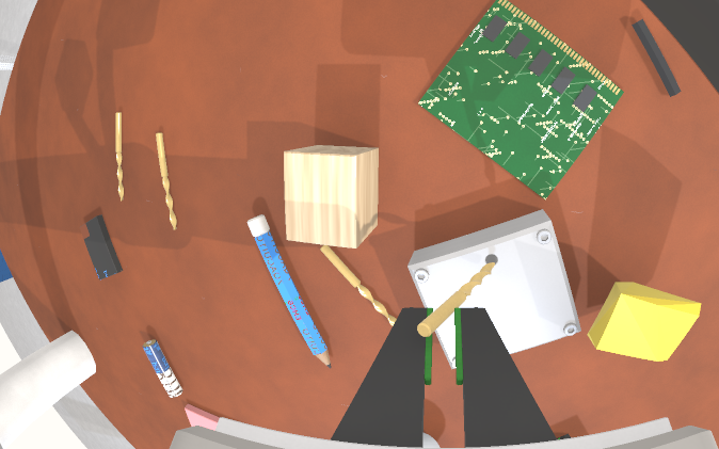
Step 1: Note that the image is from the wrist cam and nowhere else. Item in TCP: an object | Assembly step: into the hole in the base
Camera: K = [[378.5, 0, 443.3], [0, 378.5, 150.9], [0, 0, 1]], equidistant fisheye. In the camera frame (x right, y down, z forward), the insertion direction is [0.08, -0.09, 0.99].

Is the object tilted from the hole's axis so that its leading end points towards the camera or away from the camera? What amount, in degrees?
away, 6°
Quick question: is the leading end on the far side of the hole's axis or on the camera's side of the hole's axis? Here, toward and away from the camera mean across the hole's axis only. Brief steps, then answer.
Leading end at (491, 266), hole at (491, 260)
Gap along the axis ≈ 4.6 mm
Pushed straight in, it lands at (490, 262)
Its miss has a component of 2.1 px away from the camera
Scale that way ≈ 2.01 px/mm
Offset = 2.1 / 2.01 = 1.0 mm
So: far side
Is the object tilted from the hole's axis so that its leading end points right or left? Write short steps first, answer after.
Leading end at (491, 266)
50 mm back along its center line: (443, 312)
If it were straight, that would be at (497, 323)
The difference has a component of 53.2 px left
At about 3.08 px/mm, that's 53.2 / 3.08 = 17.3 mm
Its back end leans asin(17.3 / 50) = 20° that way, so its leading end points right
So: right
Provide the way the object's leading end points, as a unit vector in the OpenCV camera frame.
[0.42, -0.04, 0.90]
